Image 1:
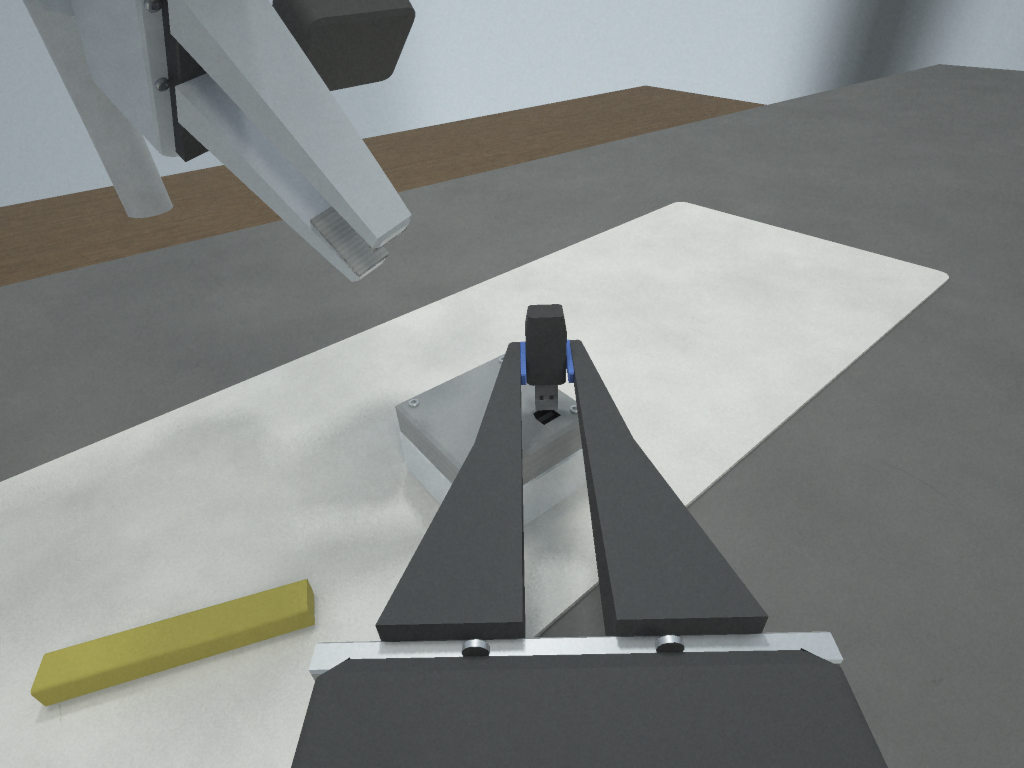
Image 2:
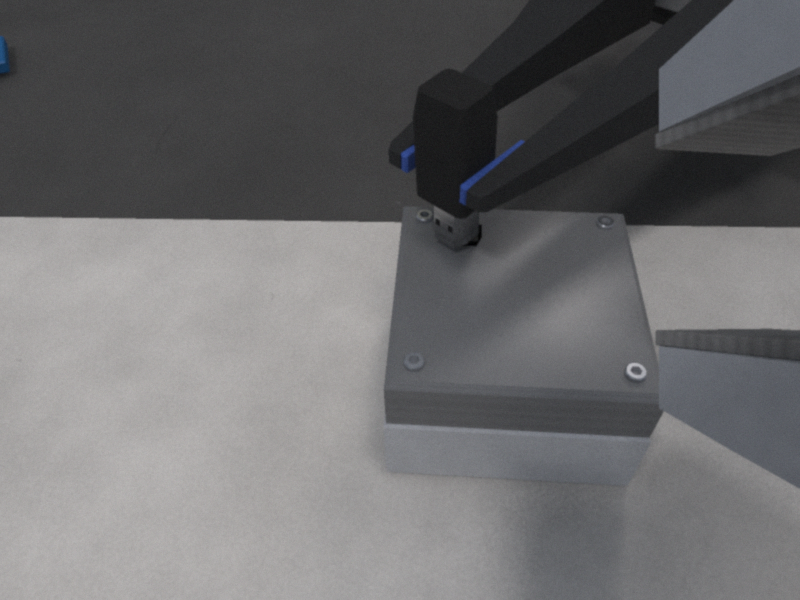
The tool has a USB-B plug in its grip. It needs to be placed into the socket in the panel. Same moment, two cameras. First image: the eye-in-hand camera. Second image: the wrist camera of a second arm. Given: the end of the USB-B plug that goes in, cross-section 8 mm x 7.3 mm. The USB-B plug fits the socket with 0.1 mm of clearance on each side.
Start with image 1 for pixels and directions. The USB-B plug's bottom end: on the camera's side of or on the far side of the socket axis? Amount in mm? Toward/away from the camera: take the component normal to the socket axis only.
Far side, 3.4 mm

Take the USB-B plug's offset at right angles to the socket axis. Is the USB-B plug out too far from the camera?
Yes

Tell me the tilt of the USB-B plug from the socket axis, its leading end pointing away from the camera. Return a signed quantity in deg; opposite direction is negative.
-3

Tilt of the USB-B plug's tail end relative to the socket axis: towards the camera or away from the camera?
Away

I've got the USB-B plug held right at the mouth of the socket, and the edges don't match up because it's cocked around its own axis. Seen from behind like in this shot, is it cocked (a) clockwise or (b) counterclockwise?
a

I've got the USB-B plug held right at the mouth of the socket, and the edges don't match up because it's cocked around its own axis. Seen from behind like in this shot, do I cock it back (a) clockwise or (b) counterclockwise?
b

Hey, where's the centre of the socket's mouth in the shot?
[545, 415]

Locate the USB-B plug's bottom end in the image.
[546, 404]

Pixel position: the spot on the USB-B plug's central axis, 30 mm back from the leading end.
[545, 331]

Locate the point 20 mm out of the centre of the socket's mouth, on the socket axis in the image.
[545, 369]

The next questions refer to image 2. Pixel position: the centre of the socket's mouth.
[464, 234]

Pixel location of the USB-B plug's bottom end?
[454, 234]

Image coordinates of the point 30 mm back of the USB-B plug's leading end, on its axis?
[454, 124]

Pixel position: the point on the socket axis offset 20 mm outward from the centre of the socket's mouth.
[469, 164]

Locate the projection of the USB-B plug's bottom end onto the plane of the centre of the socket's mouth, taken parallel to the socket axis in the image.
[454, 241]

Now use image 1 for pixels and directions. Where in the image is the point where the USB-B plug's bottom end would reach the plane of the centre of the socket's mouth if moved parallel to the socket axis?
[546, 409]

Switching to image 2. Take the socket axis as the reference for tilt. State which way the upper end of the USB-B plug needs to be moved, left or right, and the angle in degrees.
Right, 2 degrees

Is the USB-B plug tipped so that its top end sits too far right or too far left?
left
